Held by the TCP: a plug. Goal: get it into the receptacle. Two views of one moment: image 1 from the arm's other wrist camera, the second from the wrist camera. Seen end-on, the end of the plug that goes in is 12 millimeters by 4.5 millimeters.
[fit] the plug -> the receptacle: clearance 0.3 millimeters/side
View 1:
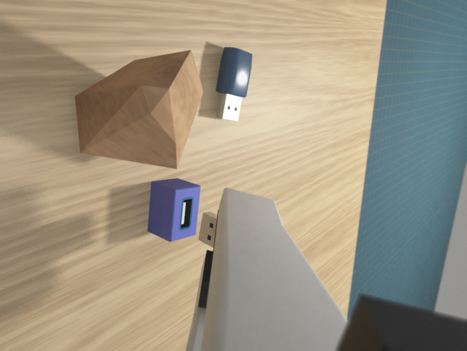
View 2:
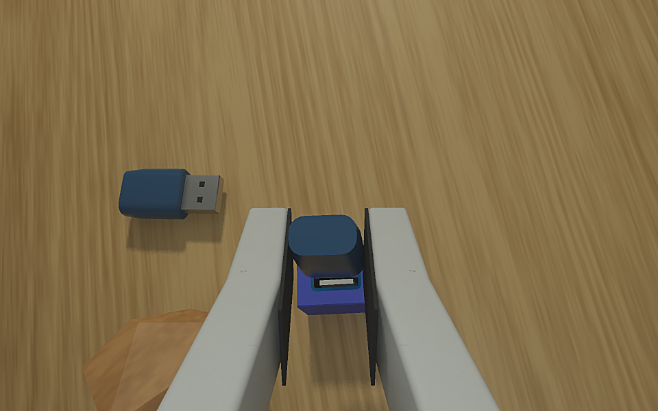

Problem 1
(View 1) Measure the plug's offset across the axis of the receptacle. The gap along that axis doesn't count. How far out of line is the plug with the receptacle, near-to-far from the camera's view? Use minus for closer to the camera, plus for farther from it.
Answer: +0.8 mm
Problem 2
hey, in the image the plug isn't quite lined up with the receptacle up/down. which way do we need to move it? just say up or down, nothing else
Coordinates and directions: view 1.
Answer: up
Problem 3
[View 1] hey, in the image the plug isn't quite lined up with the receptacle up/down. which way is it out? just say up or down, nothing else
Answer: down
